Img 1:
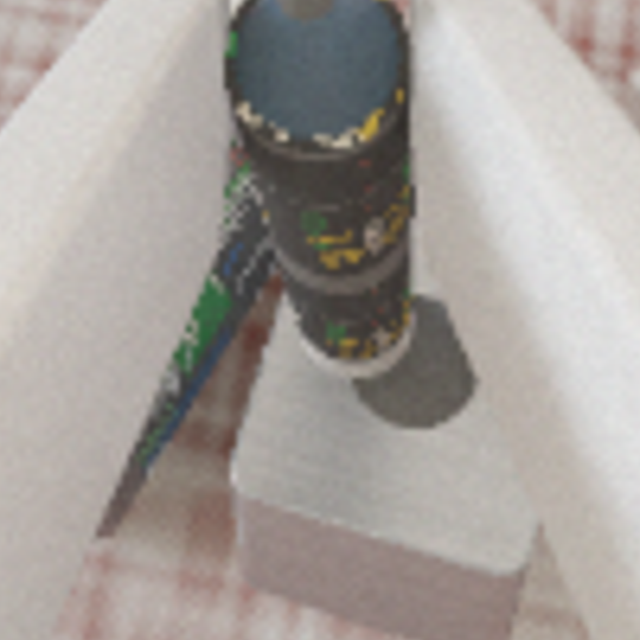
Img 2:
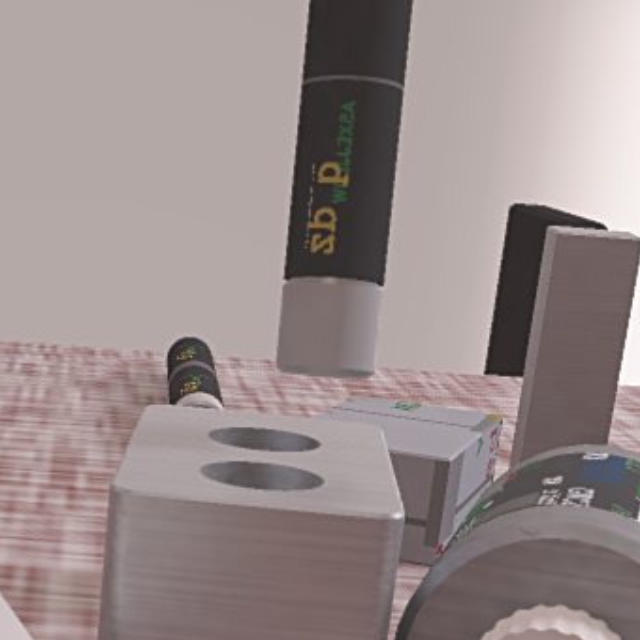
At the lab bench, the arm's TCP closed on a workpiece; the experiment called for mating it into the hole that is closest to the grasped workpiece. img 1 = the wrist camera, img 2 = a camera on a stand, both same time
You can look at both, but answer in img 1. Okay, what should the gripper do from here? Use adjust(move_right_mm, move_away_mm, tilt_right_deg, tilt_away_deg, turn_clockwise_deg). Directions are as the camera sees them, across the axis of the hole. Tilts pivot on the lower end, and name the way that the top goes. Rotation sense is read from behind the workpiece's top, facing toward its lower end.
adjust(8.4, -1.2, 1, 11, 0)
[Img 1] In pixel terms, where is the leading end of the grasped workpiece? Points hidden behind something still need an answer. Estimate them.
x=355, y=316
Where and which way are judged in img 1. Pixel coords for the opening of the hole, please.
x=414, y=360
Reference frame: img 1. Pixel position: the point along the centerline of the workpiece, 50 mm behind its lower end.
x=344, y=239
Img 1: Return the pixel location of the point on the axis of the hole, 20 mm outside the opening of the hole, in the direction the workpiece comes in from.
x=419, y=305
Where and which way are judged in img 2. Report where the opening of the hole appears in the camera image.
x=264, y=439
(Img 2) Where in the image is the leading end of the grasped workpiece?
x=324, y=375
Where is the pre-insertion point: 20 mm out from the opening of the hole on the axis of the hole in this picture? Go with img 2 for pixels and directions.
x=277, y=314
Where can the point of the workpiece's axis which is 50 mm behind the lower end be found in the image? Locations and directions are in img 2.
x=356, y=50
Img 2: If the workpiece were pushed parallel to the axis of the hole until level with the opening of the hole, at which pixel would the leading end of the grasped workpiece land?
x=316, y=443
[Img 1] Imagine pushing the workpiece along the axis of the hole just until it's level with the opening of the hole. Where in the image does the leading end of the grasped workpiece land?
x=354, y=346
